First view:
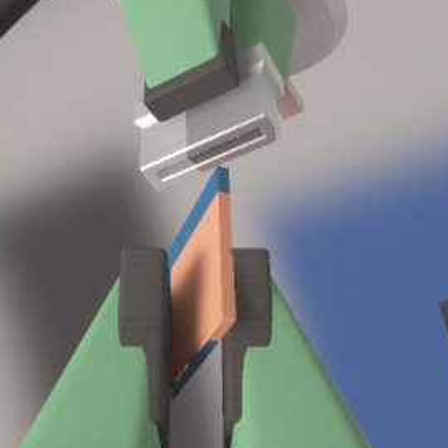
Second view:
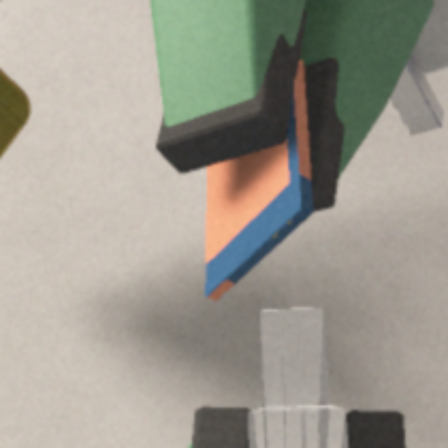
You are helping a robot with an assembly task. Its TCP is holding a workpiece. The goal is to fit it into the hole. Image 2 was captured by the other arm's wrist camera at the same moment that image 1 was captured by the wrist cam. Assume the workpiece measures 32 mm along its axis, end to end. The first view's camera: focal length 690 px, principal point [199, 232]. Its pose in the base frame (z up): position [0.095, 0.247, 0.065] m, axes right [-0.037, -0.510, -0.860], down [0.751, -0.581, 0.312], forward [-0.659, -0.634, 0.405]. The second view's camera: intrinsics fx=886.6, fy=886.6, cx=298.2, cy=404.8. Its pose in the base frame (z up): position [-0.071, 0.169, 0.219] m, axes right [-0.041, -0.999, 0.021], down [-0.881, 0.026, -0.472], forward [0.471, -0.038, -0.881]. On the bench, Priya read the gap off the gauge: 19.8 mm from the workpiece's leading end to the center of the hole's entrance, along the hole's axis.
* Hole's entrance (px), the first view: [208, 155]
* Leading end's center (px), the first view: [196, 211]
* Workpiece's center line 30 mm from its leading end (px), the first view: [196, 351]
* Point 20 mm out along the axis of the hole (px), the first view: [210, 226]
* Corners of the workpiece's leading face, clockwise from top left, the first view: [217, 164], [228, 167], [178, 252], [168, 249]
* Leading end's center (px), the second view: [256, 258]
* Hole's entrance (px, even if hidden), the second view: [292, 373]
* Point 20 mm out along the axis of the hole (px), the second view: [286, 258]
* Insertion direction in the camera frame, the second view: [0.04, 0.86, -0.51]
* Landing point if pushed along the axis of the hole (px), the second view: [258, 373]
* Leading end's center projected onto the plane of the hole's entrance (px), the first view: [196, 141]
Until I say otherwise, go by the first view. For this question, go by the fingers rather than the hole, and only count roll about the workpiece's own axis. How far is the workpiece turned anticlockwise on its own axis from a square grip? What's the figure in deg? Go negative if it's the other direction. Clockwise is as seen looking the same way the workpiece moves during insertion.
-23
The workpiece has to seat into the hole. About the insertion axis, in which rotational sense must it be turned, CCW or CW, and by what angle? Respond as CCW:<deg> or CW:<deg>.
CW:38
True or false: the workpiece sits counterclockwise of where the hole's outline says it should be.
True.
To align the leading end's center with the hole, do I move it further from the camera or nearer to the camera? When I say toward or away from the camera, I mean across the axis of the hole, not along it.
Further
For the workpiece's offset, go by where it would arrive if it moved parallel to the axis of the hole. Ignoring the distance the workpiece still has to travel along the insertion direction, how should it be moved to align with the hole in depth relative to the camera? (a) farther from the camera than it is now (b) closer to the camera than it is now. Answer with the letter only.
a
